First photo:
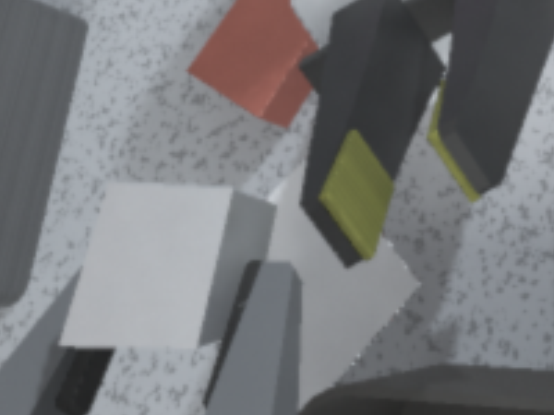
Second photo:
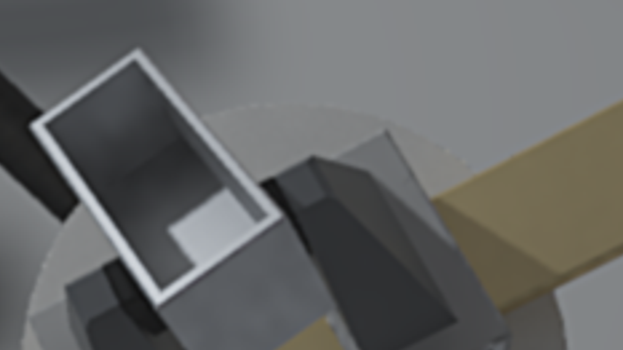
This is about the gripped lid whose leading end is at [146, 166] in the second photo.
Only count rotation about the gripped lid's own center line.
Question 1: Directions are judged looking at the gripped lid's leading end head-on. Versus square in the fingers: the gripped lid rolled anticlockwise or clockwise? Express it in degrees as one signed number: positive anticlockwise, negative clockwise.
9

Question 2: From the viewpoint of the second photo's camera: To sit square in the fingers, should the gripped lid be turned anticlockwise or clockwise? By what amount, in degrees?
clockwise, 9°

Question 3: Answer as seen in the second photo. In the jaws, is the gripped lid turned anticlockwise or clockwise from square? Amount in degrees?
anticlockwise, 9°

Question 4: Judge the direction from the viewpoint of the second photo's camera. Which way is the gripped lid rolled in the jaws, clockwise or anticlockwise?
anticlockwise
